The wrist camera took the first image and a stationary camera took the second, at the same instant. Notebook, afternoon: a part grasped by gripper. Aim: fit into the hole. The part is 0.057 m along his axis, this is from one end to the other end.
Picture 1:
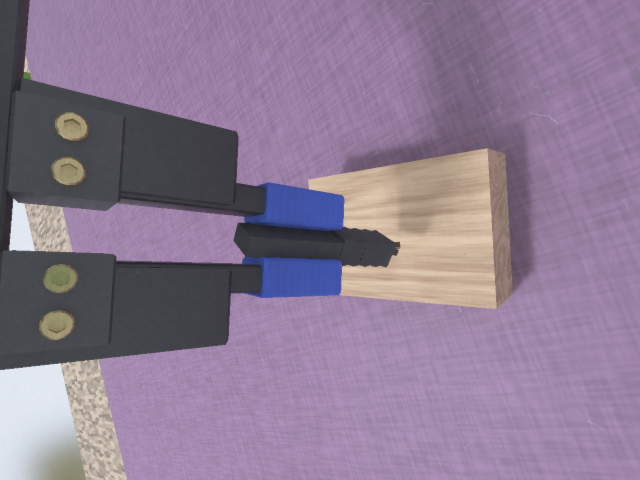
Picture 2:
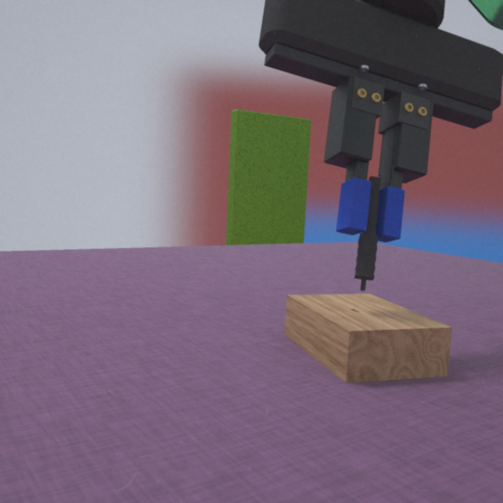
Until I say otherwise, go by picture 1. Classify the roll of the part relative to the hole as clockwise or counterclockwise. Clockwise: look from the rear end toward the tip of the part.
Clockwise
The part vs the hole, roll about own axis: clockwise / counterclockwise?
Clockwise
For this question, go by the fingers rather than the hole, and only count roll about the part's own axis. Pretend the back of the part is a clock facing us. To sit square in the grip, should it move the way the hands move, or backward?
It should move backward, 26°.
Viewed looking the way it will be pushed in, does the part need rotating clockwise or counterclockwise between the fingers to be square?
counterclockwise
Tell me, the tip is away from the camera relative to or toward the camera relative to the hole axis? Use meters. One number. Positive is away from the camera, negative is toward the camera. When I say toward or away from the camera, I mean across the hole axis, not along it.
-0.006
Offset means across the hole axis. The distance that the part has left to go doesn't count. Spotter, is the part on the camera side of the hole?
Yes
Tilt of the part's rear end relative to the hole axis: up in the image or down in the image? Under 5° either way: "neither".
Up
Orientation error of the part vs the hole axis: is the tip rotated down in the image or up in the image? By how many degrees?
Down, 13°
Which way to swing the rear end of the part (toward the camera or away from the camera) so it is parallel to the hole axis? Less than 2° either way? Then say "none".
Toward
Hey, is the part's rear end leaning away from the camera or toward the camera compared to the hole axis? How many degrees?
Away, 12°
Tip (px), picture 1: (392, 249)
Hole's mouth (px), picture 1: (392, 245)
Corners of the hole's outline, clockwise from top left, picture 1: (384, 242), (400, 241), (400, 248), (385, 248)
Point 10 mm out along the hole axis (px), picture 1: (379, 248)
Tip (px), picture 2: (362, 290)
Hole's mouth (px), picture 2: (355, 310)
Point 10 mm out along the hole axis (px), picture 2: (356, 290)
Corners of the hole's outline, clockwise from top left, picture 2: (349, 309), (354, 308), (360, 312), (355, 312)
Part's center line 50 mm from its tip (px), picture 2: (373, 191)
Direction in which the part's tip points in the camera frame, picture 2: [-0.14, 0.98, -0.17]
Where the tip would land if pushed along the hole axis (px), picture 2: (361, 313)
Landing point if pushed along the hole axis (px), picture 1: (407, 245)
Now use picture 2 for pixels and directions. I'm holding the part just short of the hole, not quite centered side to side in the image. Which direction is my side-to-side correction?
Leftward.
